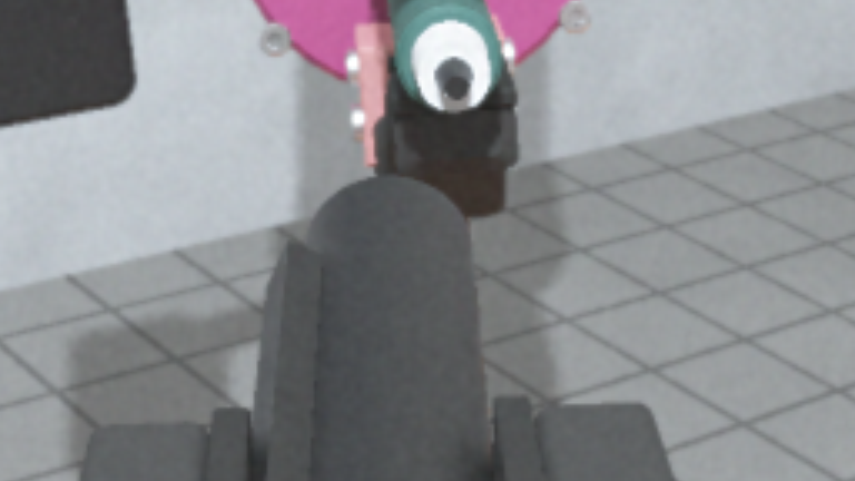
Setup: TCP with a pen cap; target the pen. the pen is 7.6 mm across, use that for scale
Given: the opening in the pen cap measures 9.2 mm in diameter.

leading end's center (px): (388, 252)
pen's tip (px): (456, 88)
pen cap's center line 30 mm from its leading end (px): (390, 460)
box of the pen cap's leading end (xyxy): [304, 174, 472, 327]
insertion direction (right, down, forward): [-0.04, -0.37, 0.93]
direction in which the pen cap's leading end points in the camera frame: [-0.02, -0.49, 0.87]
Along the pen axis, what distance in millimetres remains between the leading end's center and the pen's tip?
Unclear when looking along the axis: roughly 41 to 62 mm. A look from the side would settle it.
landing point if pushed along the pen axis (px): (377, 111)
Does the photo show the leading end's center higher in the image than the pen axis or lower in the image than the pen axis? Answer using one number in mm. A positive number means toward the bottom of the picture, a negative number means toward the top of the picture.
2.2
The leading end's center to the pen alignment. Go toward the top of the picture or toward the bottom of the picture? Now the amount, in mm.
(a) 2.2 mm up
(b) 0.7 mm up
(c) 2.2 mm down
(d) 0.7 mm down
a
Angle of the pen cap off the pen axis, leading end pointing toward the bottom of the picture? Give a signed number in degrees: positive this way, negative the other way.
-7.4
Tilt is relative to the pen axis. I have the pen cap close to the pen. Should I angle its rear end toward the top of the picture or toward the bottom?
Top
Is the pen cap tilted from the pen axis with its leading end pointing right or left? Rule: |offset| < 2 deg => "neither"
neither
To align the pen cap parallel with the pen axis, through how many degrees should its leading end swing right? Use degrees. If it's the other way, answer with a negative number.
-1.2
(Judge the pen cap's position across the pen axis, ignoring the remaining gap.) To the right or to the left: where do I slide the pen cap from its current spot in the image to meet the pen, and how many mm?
To the right, 7.4 mm
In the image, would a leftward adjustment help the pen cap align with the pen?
No
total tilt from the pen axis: 7.5 deg
